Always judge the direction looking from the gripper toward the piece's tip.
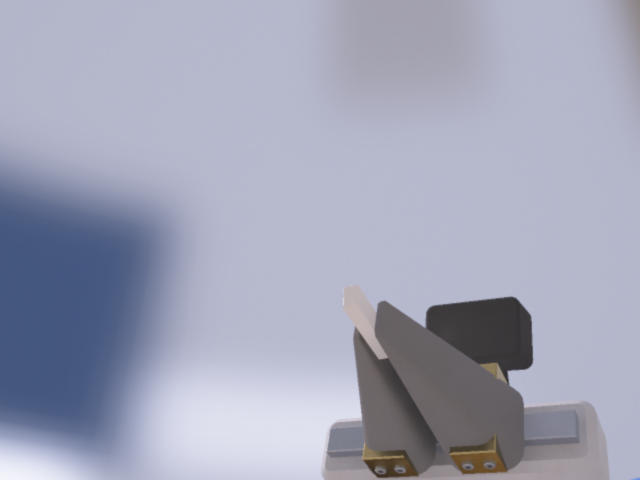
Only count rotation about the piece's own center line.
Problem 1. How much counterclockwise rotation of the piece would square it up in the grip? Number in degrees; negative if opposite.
5
